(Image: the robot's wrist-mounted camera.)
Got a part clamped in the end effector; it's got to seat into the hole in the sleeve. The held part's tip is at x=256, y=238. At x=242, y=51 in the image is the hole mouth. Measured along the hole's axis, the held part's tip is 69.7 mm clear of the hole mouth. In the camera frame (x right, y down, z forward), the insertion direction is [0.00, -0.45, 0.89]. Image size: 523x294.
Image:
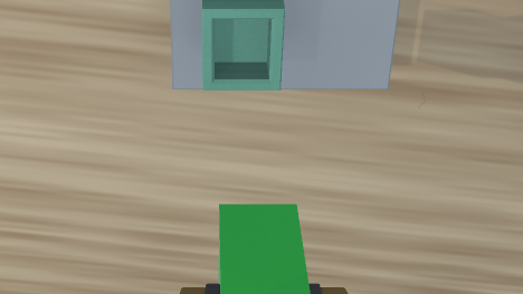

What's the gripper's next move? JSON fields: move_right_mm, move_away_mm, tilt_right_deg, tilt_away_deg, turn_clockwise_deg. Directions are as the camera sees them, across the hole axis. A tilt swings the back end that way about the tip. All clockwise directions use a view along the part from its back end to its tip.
{"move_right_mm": 0.3, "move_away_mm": -0.2, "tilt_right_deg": 0, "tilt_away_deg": 0, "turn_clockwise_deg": 0}
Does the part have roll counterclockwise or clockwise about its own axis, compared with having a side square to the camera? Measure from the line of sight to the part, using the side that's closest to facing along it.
clockwise
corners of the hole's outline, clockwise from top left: x=215, y=20, x=272, y=20, x=269, y=81, x=214, y=81
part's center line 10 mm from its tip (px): x=259, y=278
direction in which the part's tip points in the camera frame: [0.00, -0.45, 0.89]
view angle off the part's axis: 45°
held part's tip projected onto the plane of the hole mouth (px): x=241, y=52
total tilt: 0°
